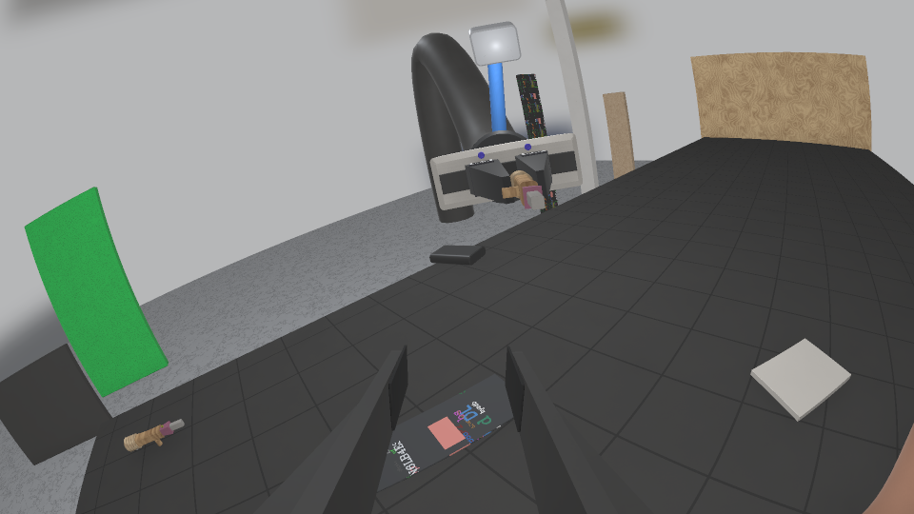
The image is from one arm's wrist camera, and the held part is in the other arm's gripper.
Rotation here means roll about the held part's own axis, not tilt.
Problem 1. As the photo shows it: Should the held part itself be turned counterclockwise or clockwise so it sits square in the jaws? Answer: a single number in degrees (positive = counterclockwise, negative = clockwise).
3

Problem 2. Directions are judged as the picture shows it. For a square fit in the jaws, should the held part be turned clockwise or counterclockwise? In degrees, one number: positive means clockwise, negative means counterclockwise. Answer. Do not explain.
-3
